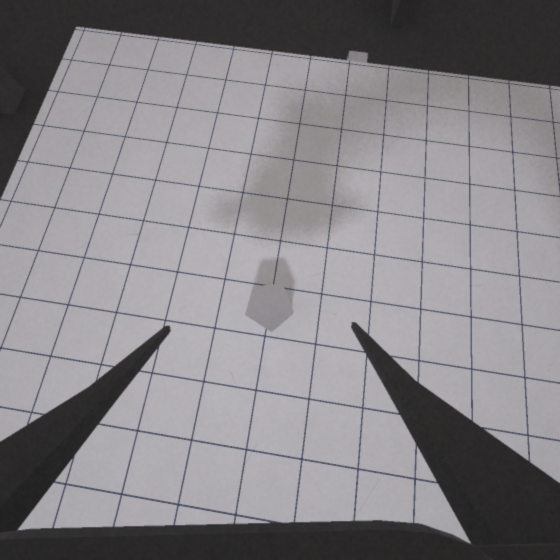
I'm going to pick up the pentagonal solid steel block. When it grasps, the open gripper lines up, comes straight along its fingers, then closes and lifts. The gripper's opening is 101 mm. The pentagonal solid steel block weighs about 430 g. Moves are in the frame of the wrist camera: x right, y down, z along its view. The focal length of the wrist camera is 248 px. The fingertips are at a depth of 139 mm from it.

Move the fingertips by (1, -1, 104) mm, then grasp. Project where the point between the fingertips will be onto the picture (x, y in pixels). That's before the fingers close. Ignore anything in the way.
(270, 305)

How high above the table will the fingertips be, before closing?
24 mm

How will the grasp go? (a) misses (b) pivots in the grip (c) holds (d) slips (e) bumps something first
c
